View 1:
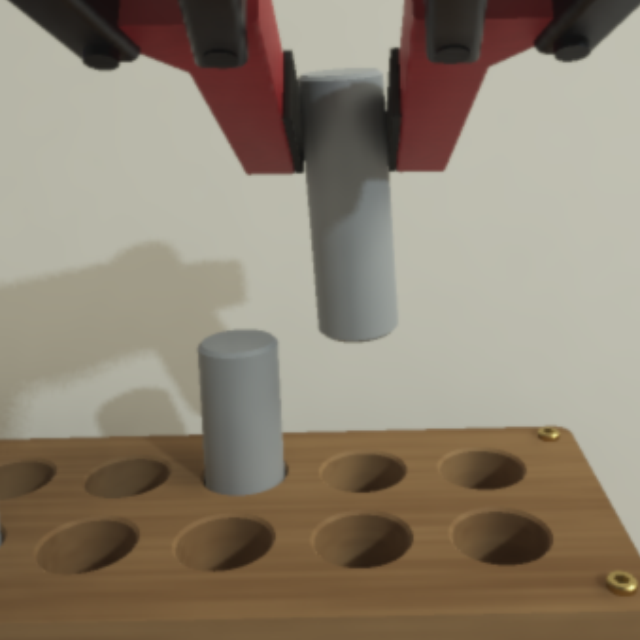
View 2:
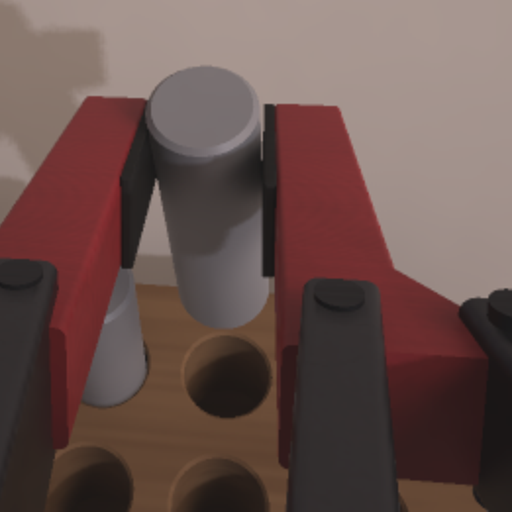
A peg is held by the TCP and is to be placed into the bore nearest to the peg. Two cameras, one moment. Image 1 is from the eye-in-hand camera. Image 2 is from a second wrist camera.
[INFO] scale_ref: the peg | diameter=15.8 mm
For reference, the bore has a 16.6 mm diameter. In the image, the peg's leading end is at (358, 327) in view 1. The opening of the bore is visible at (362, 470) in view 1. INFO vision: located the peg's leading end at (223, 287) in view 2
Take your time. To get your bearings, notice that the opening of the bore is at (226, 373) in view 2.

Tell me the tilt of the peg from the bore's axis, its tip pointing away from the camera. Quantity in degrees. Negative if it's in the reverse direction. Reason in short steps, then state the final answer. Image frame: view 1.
If it were straight, the peg would be seen about 72° from end-on
It's seen about 67° from end-on
Its rear end leans 72 - 67 = 5° towards the camera, so its tip points away from the camera
=> 5
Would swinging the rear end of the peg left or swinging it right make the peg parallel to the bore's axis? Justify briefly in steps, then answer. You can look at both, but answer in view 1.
Tip at (358, 327)
50 mm back along its center line: (340, 73)
If it were straight, that would be at (350, 71)
The difference has a component of 10.1 px left
At about 5.36 px/mm, that's 10.1 / 5.36 = 1.9 mm
Its rear end leans asin(1.9 / 50) = 2° that way, so its tip points right
=> right
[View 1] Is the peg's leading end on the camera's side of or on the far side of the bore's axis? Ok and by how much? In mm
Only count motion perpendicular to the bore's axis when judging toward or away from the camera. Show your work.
View 1: tip at (358, 327), bore at (362, 470)
View 2: tip at (223, 287), bore at (226, 373)
Let g be the gap along the axis, d the offset away from view 1's camera, and s the offset to the right in view 1
s ≈ 0.1 mm
In view 1 it looks 26.3 mm out along the axis: 0.89 g + 0.46 d = 26.3
In view 2 it looks 13.8 mm out along the axis: 0.47 g + 0.88 d - 0.06 s = 13.8
Solving: g = 29.6 mm, d = -0.1 mm
=> camera's side, 0.1 mm
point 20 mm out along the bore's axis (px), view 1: (359, 374)
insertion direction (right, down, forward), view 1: [0.03, 0.99, 0.13]
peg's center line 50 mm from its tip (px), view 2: (201, 106)
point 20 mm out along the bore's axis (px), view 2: (224, 317)
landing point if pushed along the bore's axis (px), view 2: (226, 374)
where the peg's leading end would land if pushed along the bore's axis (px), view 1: (363, 470)
